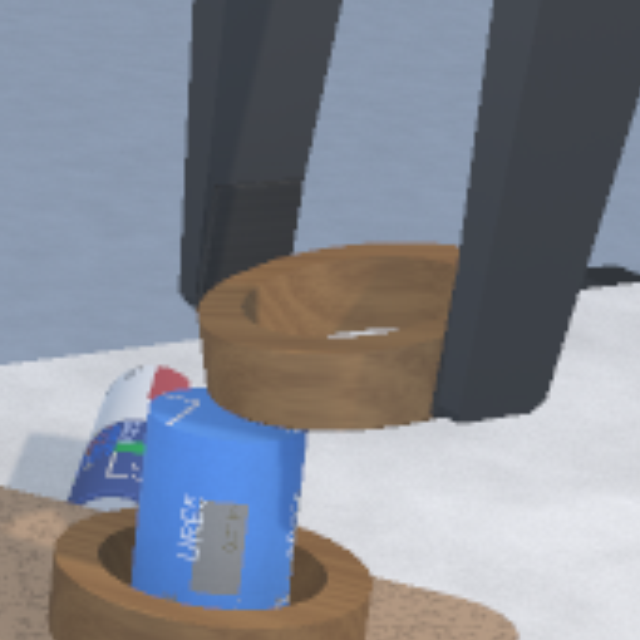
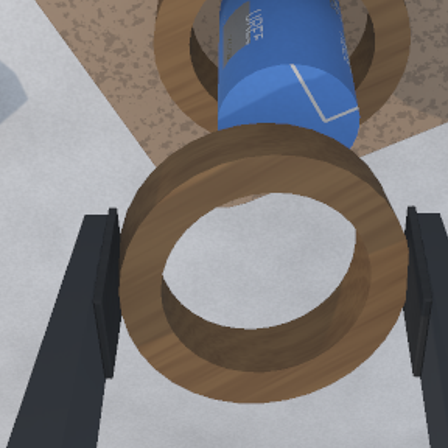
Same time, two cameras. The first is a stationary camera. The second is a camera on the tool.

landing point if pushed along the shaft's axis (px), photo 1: x=361, y=403

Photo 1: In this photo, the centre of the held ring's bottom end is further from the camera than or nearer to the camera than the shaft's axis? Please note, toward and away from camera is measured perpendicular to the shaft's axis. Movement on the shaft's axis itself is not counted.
further

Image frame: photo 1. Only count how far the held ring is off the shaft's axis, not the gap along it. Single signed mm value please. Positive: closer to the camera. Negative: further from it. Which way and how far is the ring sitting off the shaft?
-11.1
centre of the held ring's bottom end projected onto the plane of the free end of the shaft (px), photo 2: x=257, y=226
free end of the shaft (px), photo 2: x=288, y=124

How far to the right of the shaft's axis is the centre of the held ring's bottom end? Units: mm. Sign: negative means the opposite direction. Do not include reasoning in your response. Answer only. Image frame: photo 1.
17.0

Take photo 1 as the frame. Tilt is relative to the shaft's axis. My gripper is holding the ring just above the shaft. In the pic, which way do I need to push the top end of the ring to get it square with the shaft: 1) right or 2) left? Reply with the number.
1
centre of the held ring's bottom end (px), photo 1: x=365, y=370
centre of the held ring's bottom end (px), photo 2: x=258, y=246
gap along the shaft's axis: 4.7 mm
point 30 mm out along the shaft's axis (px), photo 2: x=300, y=270
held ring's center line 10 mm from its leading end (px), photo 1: x=358, y=300
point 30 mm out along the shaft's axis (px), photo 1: x=252, y=193

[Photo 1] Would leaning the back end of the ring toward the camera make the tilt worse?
Yes

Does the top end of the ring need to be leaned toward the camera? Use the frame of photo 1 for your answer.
No
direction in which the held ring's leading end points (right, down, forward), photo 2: [-0.14, -0.39, 0.91]
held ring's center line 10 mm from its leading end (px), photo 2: x=266, y=283
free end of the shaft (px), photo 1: x=228, y=414

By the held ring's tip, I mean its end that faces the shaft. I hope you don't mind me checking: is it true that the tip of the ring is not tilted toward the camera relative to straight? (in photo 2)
Yes

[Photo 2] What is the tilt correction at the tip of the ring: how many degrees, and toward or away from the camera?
11° toward the camera
